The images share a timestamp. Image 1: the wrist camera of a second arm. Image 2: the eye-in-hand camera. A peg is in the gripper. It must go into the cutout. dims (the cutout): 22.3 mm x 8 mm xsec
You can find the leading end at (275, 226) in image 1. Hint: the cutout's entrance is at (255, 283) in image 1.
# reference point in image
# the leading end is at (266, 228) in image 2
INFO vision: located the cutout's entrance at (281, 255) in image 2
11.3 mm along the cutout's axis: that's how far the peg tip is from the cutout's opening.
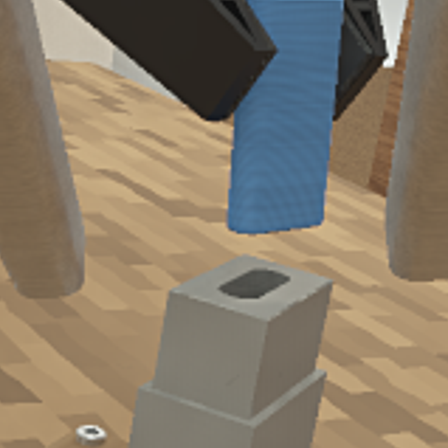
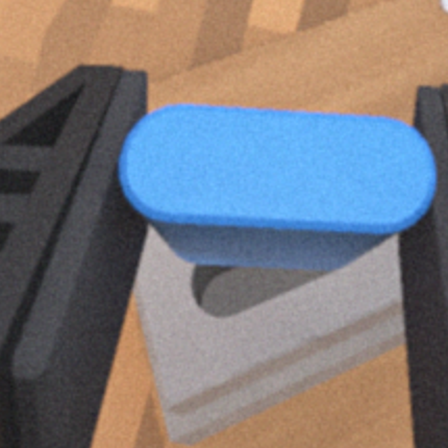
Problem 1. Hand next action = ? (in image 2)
Swing the peg's top 2° left and 6° up in the image, pivoting on its leading end. Twist it 24° counterclockwise, as seen from its top. Move the peg 0.18 cm right and 0.07 cm down in the image. Then slide it straight in.
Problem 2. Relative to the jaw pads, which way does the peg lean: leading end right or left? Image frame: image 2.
left
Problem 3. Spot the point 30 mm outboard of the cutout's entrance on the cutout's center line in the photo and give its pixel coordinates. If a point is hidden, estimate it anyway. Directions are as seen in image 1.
(284, 127)
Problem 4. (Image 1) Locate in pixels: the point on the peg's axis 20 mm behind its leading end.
(284, 118)
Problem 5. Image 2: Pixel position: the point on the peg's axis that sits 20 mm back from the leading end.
(271, 205)
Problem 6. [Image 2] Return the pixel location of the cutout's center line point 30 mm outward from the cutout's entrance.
(283, 192)
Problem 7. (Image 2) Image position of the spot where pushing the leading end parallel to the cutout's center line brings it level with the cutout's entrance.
(266, 249)
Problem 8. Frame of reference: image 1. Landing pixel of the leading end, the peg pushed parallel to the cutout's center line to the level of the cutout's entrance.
(264, 283)
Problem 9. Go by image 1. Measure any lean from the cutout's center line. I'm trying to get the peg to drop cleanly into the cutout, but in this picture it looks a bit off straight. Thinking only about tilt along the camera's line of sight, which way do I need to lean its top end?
Toward the camera
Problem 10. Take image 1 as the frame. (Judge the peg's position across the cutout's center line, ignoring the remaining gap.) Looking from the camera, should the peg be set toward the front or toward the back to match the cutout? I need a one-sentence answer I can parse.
It should be set toward the front.
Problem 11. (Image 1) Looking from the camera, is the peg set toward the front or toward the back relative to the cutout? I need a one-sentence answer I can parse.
It is set toward the back.
